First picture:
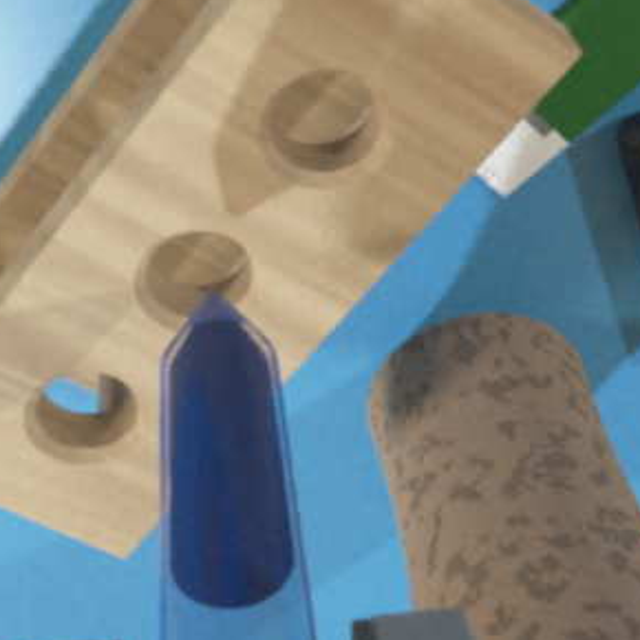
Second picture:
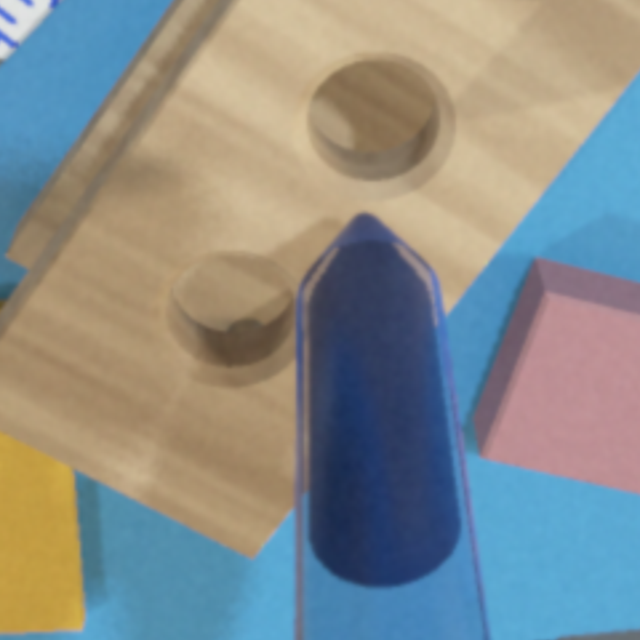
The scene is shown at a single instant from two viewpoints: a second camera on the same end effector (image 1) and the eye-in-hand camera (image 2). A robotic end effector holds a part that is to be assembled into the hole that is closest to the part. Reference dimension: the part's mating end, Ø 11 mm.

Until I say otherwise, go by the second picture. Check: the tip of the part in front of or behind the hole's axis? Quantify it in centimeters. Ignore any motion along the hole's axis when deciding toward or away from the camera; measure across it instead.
0.43 cm behind
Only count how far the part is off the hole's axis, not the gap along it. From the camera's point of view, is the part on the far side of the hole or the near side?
The far side
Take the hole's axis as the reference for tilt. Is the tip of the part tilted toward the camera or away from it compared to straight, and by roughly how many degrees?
Toward the camera, 4°
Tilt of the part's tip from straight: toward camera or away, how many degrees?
Toward, 4°
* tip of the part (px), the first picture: (215, 305)
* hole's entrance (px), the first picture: (200, 282)
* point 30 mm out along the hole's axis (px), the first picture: (212, 505)
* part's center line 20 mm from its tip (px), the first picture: (224, 446)
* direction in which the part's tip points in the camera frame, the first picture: [-0.07, -0.37, 0.92]
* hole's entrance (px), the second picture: (374, 127)
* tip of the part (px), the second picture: (364, 226)
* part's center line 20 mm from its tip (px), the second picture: (375, 392)
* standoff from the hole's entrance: 0.91 cm
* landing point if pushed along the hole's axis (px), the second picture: (361, 173)
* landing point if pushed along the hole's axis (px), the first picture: (211, 249)
